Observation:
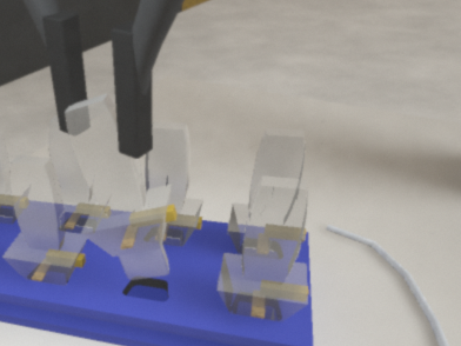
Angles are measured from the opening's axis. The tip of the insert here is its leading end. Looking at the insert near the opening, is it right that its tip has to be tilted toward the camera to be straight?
No

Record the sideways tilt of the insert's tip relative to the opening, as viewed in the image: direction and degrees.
Right, 17.3°

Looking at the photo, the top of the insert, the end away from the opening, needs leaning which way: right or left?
right

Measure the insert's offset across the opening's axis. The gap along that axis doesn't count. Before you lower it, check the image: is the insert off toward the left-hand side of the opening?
No

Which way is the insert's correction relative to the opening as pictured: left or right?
Left

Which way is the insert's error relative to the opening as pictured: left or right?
Right

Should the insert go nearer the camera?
No

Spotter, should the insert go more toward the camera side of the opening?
No

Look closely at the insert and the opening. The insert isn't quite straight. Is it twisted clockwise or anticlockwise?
anticlockwise

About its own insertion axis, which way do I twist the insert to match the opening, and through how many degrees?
Clockwise, through 4.1 degrees.
